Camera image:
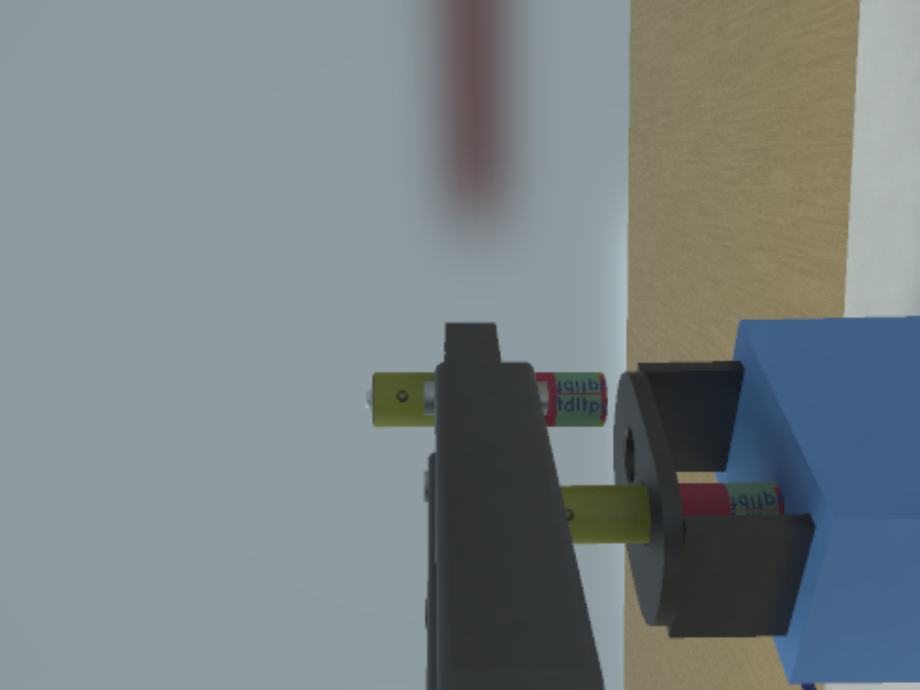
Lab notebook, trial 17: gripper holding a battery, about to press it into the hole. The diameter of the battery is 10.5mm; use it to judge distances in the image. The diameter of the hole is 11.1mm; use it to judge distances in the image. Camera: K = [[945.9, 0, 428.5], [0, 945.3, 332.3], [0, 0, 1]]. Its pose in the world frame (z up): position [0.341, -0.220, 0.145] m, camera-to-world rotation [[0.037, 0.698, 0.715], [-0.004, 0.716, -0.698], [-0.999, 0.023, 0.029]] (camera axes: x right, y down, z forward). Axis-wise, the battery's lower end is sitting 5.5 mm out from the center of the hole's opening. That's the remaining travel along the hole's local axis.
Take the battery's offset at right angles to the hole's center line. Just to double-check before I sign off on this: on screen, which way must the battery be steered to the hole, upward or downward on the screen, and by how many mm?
Downward, 10.8 mm
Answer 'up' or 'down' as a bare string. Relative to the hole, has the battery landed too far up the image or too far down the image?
up
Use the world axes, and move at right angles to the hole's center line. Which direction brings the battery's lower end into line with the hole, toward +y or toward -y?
+y
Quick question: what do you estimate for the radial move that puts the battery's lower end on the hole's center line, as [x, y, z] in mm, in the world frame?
[11.1, 5.0, 0.0]
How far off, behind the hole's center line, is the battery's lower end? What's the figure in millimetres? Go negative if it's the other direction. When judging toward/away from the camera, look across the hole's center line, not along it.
-5.6
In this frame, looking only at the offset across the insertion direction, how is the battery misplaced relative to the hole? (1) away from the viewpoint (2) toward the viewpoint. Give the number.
2
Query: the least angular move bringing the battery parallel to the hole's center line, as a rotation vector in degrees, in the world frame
[0, 2, 0]
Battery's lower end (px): (603, 399)
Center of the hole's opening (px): (629, 454)
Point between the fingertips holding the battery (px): (469, 385)
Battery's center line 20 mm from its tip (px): (498, 399)
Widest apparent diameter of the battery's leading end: 53 px
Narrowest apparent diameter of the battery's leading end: 10 px
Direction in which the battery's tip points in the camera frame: [1.00, 0.00, 0.00]
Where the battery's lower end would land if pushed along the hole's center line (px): (632, 398)
